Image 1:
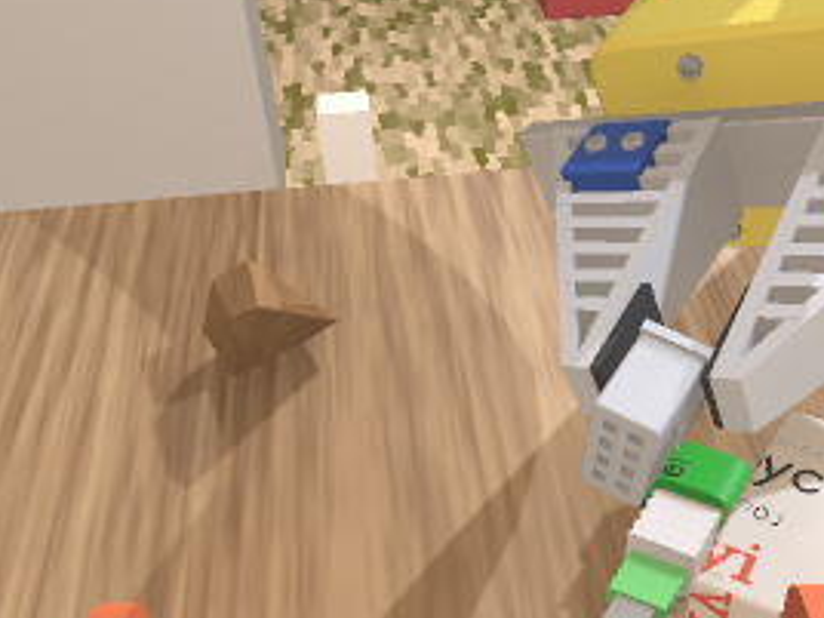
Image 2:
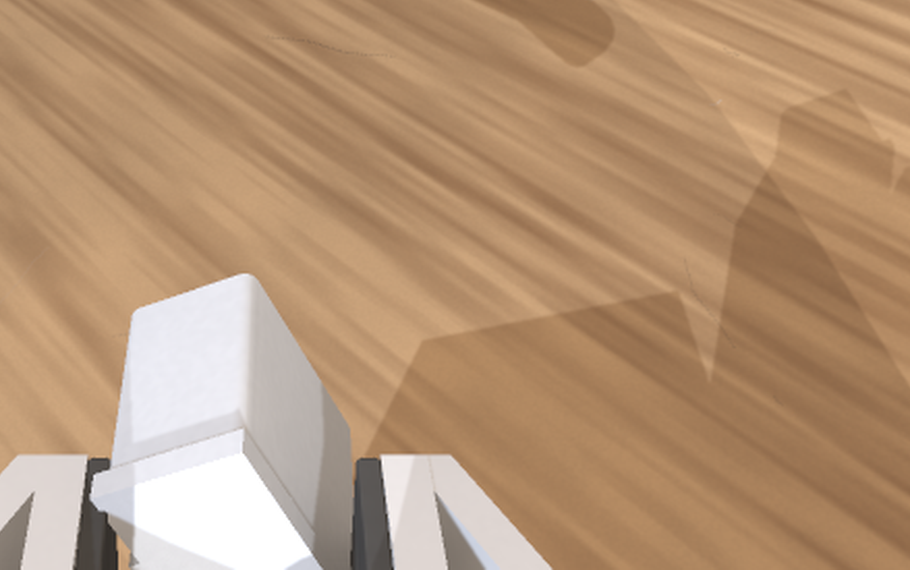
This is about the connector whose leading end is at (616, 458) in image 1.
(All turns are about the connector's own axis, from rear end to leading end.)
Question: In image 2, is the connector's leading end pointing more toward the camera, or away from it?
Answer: away

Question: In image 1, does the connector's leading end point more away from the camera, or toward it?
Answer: toward

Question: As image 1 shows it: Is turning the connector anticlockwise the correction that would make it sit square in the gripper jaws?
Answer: yes
